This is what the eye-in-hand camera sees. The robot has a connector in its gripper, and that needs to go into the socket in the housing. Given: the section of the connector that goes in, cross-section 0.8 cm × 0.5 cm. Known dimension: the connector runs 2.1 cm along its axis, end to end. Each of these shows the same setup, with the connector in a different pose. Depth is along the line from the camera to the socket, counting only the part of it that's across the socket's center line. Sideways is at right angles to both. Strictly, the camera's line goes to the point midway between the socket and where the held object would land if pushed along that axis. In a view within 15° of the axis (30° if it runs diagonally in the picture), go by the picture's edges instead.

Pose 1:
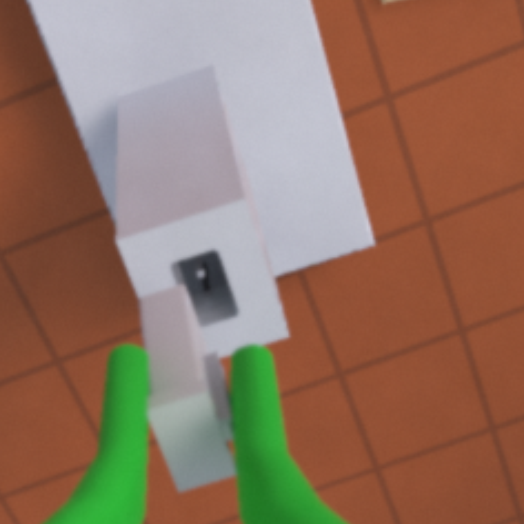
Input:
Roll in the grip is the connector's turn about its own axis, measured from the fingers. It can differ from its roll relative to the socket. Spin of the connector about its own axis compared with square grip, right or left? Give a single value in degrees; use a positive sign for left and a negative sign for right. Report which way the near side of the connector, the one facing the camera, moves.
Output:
17.6
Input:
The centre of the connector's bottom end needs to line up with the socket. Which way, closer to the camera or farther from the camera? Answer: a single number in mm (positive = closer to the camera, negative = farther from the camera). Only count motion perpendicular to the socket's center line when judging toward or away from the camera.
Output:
0.8
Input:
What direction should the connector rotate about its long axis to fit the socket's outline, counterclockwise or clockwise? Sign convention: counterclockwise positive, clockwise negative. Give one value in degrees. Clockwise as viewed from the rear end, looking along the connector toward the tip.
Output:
0.8
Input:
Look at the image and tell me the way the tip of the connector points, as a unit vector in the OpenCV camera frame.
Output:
[-0.08, -0.55, 0.83]
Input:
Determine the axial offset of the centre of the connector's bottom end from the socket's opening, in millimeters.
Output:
4.8 mm

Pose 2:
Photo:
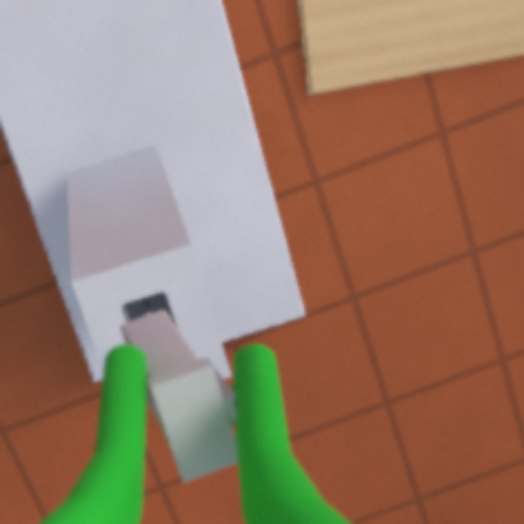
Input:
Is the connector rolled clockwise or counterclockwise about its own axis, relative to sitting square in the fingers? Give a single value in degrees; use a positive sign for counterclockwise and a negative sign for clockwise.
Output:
17.3
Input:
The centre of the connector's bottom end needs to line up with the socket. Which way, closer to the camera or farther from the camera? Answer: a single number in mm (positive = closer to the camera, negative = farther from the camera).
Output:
-2.6
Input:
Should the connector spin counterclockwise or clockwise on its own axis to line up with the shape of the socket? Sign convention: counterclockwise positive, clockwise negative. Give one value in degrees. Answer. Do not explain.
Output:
0.1
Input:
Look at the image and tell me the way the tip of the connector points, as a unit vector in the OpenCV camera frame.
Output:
[-0.20, -0.33, 0.92]
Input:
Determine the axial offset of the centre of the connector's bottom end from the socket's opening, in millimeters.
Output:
11.8 mm

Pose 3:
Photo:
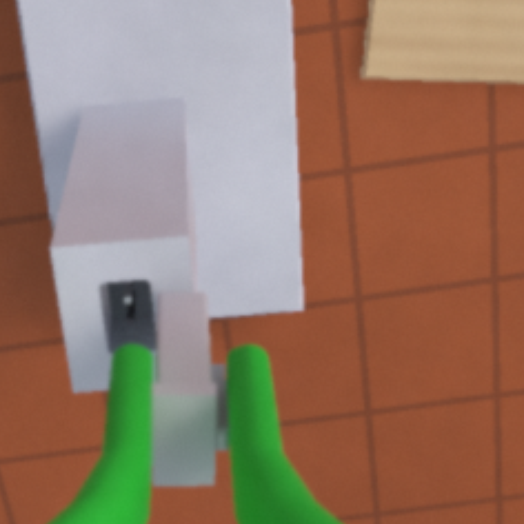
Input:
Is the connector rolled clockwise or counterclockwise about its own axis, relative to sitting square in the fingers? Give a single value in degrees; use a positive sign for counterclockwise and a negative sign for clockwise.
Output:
0.0
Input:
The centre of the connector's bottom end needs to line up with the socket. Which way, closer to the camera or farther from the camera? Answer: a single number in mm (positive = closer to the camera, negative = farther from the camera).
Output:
0.1
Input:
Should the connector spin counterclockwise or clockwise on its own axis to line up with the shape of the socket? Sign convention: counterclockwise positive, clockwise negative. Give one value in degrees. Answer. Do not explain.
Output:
5.3
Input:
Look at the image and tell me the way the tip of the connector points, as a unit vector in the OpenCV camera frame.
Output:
[0.00, -0.52, 0.85]
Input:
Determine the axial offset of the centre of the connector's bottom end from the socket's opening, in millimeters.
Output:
1.2 mm

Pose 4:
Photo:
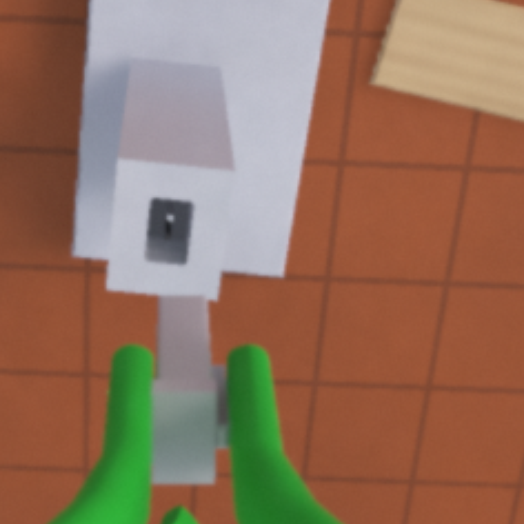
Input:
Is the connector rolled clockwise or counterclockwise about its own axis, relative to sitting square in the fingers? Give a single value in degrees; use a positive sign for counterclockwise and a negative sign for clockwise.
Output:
0.0
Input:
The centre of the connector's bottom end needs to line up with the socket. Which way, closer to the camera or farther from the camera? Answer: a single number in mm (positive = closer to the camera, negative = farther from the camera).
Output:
1.0
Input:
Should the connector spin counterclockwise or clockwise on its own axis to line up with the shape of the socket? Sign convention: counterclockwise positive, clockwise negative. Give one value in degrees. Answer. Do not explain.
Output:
-6.2
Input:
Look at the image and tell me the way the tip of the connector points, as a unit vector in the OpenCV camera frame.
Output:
[0.00, -0.49, 0.87]
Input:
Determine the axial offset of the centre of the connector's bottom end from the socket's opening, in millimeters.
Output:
24.1 mm

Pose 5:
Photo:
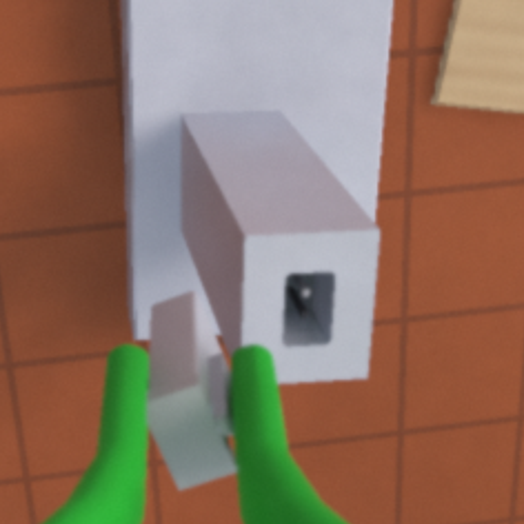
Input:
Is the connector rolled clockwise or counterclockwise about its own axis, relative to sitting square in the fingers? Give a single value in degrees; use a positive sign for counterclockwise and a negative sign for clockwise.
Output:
21.4
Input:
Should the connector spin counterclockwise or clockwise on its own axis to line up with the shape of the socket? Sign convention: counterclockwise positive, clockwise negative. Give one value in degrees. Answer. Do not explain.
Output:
-21.4
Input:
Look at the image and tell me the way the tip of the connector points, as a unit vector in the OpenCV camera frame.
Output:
[0.00, -0.49, 0.87]
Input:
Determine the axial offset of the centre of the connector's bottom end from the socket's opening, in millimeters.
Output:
0.5 mm

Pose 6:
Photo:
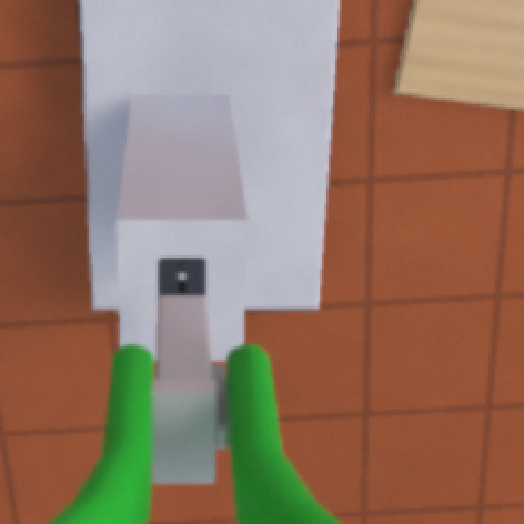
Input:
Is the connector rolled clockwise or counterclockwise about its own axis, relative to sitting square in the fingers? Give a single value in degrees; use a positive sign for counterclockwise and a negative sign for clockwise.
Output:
0.0
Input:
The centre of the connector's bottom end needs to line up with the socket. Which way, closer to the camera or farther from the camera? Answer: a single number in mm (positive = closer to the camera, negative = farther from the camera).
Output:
0.0
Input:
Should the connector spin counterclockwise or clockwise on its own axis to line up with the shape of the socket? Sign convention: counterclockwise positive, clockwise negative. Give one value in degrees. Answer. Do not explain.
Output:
0.0
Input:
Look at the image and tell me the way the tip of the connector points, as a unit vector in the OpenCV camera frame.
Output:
[0.00, -0.49, 0.87]
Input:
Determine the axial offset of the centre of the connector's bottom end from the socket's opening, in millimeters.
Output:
9.0 mm

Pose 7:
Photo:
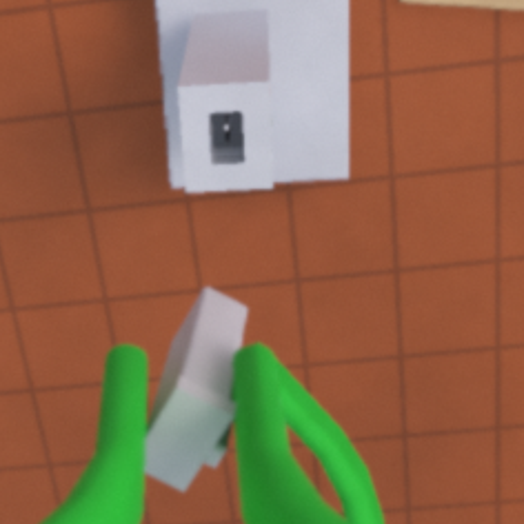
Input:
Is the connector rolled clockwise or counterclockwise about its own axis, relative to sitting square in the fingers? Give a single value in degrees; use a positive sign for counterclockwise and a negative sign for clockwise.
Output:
-26.6
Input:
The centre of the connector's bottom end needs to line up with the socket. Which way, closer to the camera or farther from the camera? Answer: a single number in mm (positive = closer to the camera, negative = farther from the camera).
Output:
-2.4
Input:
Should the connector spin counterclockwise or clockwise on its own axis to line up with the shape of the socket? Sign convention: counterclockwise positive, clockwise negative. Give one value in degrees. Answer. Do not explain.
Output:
31.1
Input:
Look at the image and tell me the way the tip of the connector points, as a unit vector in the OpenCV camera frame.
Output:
[0.14, -0.52, 0.84]
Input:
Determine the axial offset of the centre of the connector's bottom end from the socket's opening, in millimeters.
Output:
67.2 mm

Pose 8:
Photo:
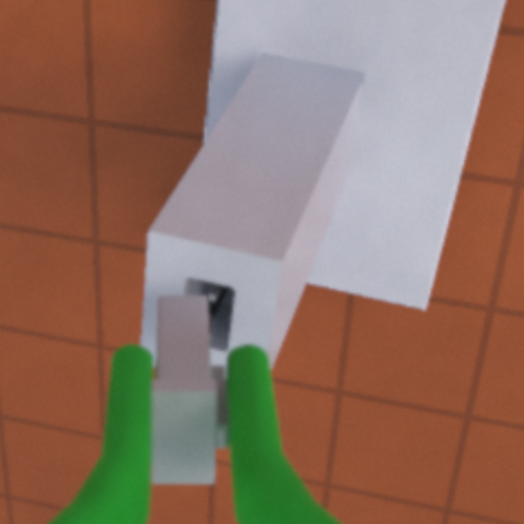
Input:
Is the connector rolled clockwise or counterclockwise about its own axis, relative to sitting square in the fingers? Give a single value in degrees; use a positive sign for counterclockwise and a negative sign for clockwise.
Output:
0.0
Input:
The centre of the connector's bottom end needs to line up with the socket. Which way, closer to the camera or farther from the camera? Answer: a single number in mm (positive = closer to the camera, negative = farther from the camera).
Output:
1.0
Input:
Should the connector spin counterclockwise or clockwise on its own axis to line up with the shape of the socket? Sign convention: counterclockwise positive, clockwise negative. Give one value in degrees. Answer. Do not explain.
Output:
-5.5
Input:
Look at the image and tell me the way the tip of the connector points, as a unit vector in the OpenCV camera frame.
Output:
[0.00, -0.49, 0.87]
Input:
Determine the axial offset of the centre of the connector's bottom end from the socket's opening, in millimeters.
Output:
2.7 mm
